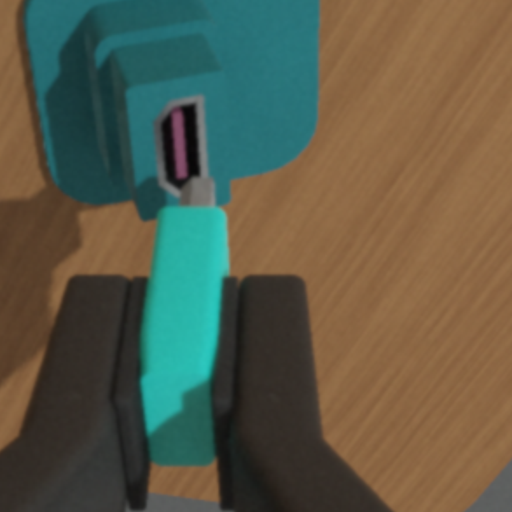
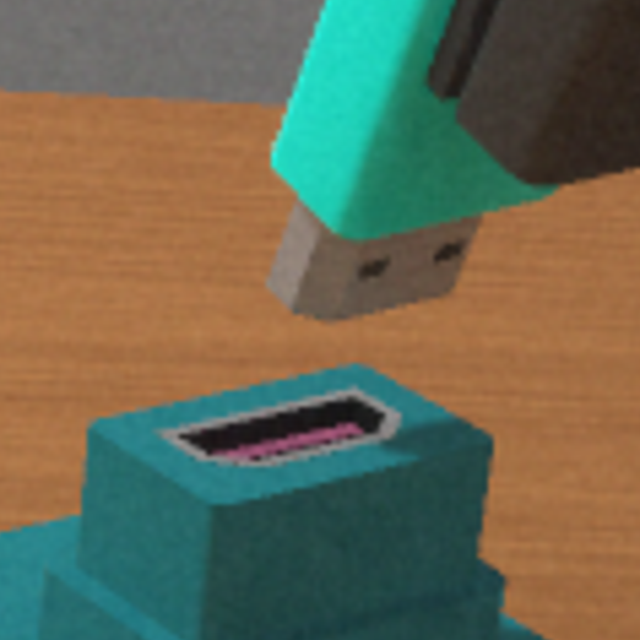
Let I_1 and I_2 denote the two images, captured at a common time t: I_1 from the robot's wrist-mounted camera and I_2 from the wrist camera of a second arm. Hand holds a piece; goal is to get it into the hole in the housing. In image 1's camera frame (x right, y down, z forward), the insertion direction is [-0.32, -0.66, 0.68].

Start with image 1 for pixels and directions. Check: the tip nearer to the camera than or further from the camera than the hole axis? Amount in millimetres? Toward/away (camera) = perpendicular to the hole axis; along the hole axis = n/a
further, 5.0 mm
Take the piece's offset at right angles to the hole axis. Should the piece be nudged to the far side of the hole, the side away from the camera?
No
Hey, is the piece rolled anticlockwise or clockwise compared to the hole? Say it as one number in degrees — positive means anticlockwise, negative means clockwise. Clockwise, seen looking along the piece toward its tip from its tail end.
0
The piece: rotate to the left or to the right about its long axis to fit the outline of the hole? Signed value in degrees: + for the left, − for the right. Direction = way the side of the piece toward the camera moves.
0
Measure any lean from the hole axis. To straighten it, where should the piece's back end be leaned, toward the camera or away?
It should be leaned away from the camera.
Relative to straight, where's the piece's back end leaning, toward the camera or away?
It's leaning toward the camera.
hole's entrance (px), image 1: [181, 149]
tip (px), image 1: [199, 217]
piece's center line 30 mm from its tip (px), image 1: [184, 369]
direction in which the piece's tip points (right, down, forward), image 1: [0.00, -0.67, 0.74]
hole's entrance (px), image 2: [292, 431]
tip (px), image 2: [370, 289]
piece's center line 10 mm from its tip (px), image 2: [417, 167]
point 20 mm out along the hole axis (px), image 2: [326, 139]
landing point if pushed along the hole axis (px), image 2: [354, 417]
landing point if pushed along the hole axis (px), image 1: [182, 178]
